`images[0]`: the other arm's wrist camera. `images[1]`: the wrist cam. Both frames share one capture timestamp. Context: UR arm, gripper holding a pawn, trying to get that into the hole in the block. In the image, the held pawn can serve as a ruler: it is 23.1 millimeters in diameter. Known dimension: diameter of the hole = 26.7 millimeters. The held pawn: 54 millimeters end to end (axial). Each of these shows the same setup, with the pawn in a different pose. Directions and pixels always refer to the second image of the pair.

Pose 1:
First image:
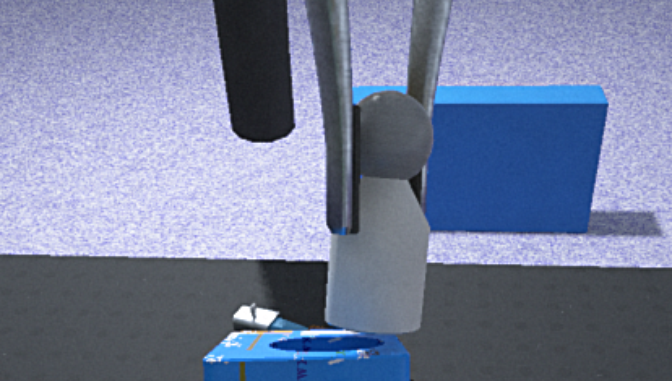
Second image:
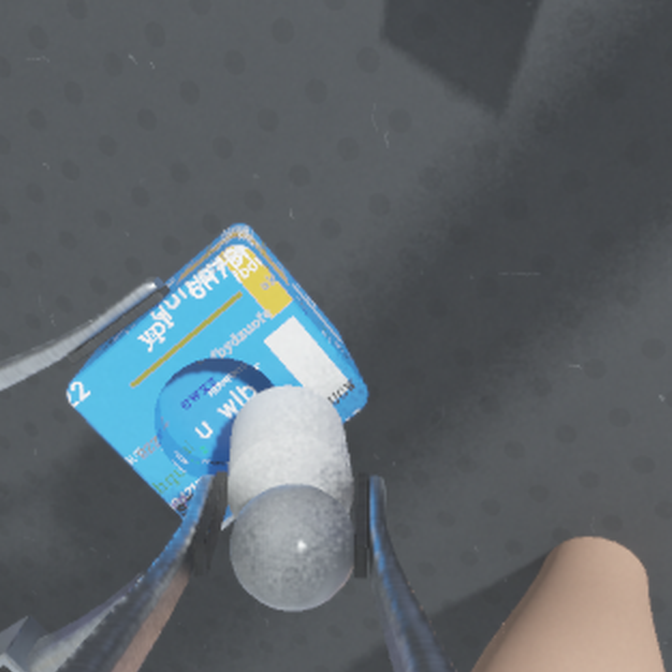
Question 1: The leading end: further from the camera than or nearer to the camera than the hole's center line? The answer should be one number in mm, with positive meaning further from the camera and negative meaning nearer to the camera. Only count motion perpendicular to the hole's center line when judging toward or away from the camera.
2.9
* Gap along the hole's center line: 3.3 mm

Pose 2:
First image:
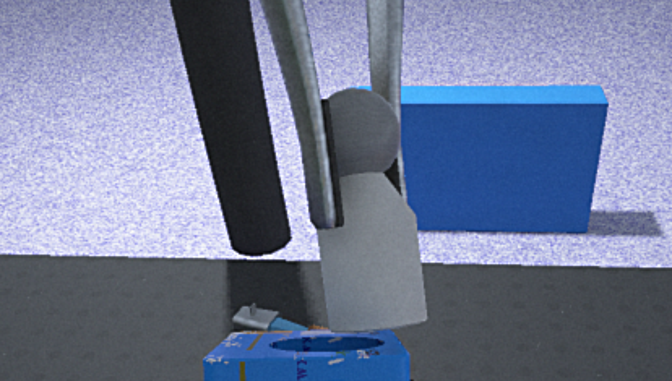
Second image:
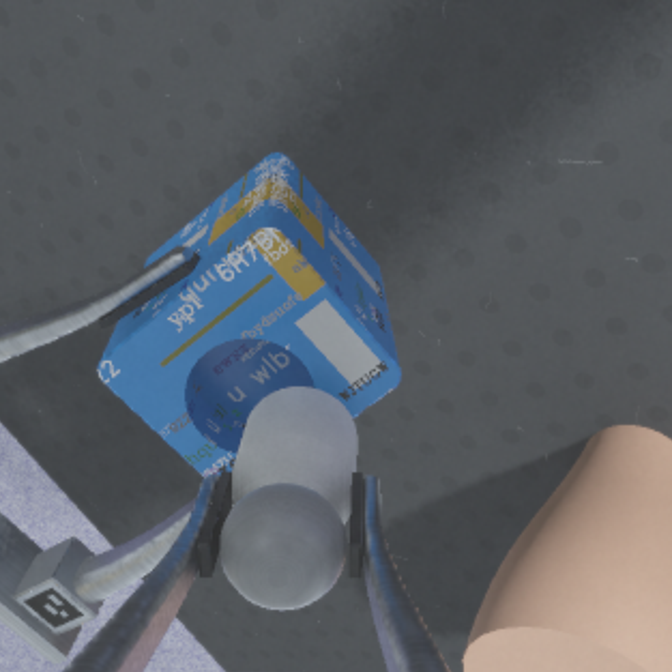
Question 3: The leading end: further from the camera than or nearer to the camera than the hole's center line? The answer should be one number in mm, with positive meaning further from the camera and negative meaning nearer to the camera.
6.5
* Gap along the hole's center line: 3.5 mm

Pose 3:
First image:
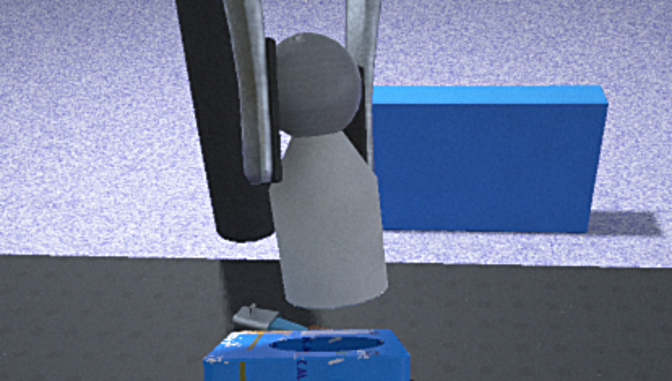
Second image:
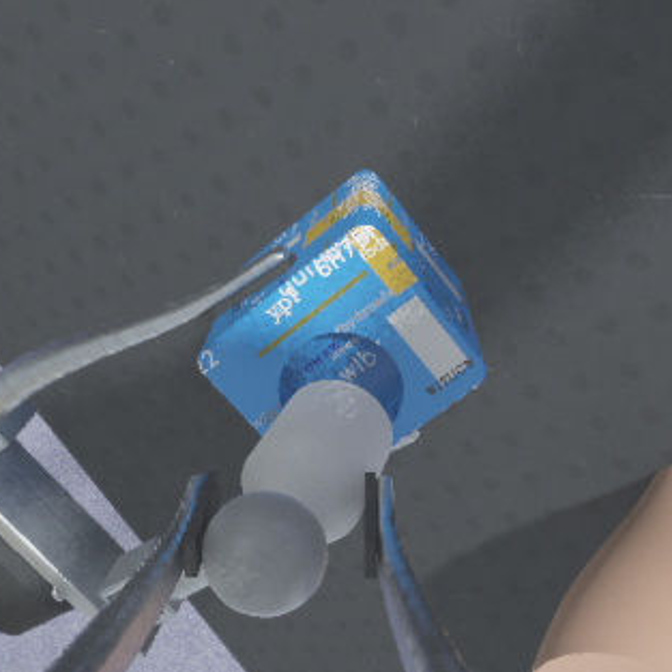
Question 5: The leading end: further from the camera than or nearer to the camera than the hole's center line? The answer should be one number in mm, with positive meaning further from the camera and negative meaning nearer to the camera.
3.5
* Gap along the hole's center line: 11.8 mm

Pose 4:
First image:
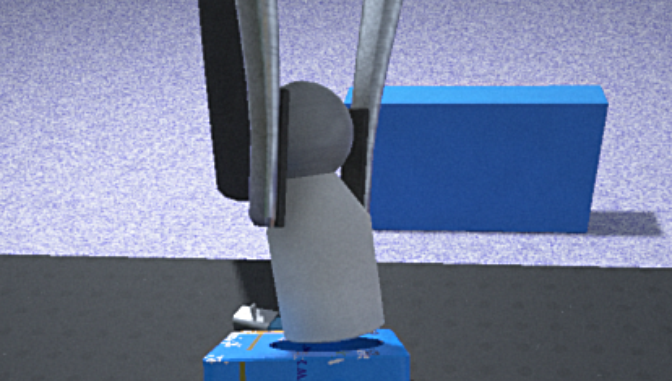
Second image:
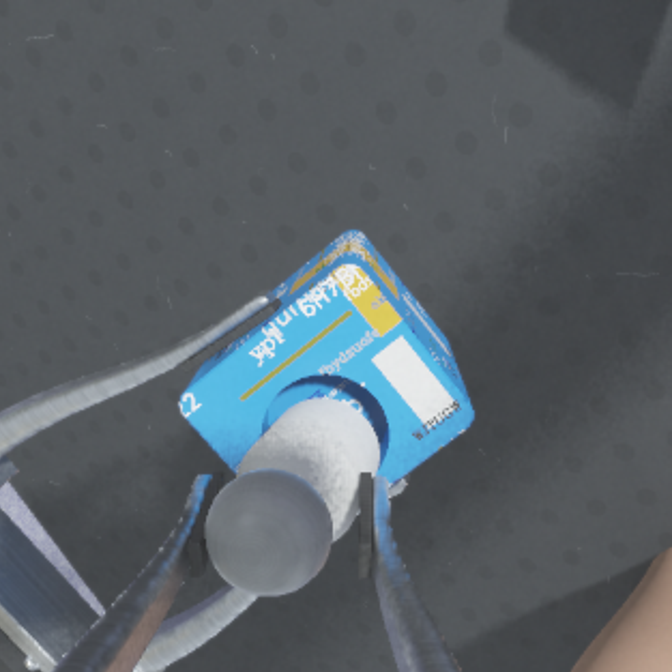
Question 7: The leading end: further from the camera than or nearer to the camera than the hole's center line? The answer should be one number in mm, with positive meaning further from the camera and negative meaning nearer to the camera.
2.3
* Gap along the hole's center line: 3.2 mm

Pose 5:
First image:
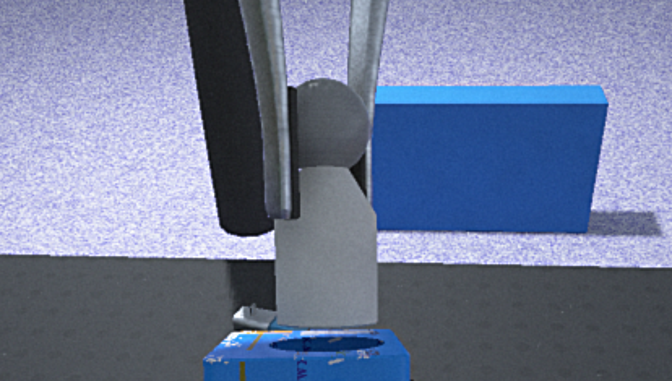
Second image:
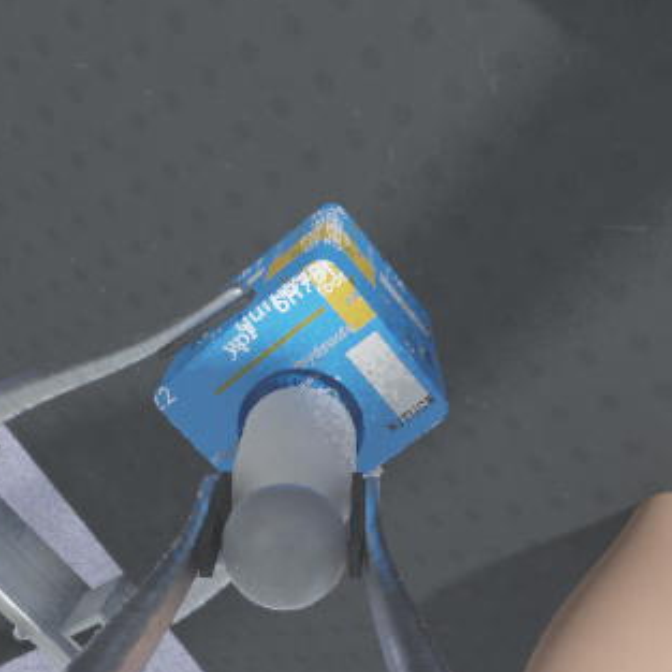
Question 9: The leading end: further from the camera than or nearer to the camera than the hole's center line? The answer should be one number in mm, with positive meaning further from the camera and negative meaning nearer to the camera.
0.2
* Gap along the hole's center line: 4.6 mm
